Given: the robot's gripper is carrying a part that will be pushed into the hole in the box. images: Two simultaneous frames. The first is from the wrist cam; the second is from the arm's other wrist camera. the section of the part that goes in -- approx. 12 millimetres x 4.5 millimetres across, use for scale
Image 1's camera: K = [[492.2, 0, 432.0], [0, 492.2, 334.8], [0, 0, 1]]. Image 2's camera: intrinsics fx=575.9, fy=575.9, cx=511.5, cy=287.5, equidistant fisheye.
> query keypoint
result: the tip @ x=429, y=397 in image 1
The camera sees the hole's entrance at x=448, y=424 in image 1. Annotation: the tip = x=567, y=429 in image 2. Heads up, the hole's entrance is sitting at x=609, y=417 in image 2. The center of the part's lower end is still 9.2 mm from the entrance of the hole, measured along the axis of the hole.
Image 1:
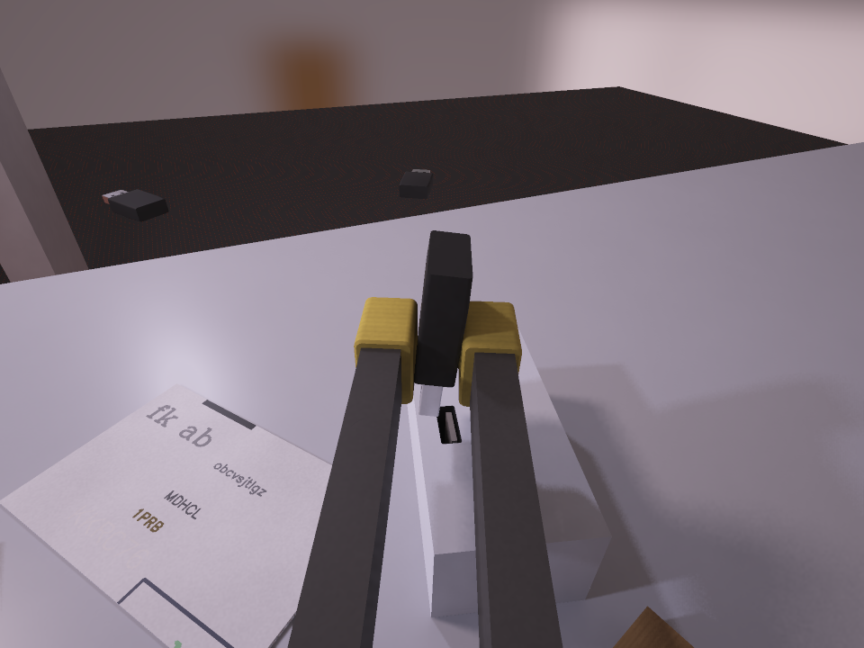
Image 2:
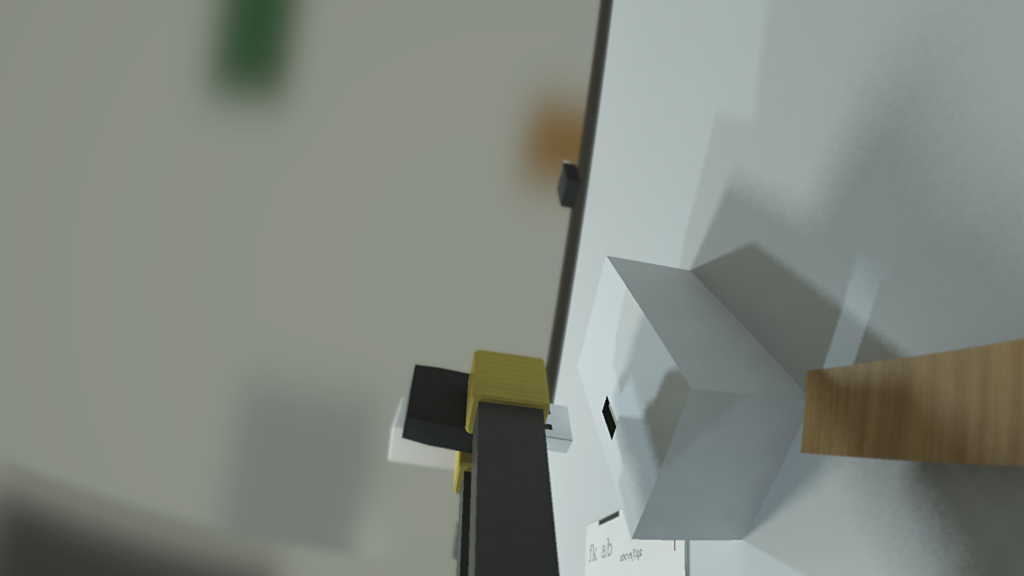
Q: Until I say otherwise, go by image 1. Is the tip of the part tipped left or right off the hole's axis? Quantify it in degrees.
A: 5 degrees left
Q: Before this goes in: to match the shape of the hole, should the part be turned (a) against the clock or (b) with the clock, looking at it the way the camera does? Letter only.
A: a
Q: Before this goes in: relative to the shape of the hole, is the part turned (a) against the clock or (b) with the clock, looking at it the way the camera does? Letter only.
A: b
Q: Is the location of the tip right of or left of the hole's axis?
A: Left
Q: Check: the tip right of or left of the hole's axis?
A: Left
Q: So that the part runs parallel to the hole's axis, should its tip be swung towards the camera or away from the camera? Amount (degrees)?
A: 0 degrees
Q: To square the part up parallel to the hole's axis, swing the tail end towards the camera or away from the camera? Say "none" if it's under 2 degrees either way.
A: none
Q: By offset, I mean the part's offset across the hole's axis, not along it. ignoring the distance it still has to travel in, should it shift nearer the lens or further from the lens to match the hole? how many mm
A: further from the lens, 0.7 mm
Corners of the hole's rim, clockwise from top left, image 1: x=434, y=406, x=454, y=405, x=462, y=442, x=441, y=444
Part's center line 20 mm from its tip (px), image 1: x=439, y=329
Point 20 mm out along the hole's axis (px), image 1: x=451, y=361
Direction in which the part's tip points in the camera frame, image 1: [-0.11, 0.79, 0.60]
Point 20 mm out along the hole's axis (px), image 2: x=526, y=407
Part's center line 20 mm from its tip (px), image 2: x=485, y=415
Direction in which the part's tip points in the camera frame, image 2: [0.96, 0.22, 0.16]
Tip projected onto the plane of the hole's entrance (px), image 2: x=604, y=433
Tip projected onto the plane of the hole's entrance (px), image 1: x=428, y=425
